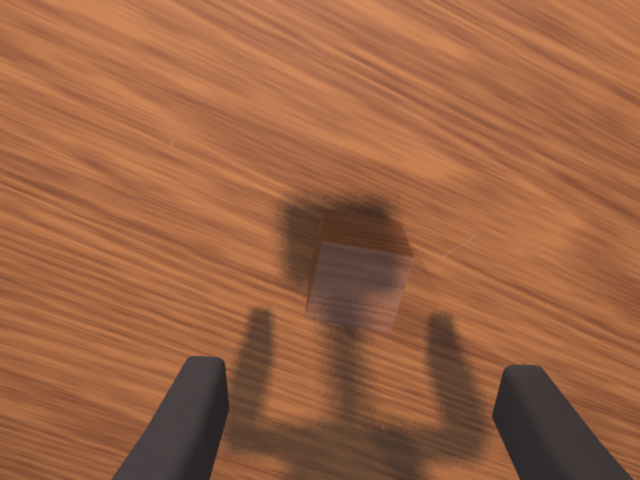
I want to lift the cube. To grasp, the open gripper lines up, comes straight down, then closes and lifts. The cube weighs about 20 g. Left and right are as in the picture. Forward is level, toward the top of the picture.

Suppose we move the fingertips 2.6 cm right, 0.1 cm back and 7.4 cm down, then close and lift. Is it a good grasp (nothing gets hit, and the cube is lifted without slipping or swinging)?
No

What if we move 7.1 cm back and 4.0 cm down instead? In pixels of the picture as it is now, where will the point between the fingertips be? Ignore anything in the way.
(347, 453)

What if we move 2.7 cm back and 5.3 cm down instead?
(349, 340)

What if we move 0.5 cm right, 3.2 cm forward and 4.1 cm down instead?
(374, 207)

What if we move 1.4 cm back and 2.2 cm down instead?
(354, 372)

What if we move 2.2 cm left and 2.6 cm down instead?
(280, 325)

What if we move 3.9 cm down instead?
(353, 301)

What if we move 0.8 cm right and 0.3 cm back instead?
(394, 399)
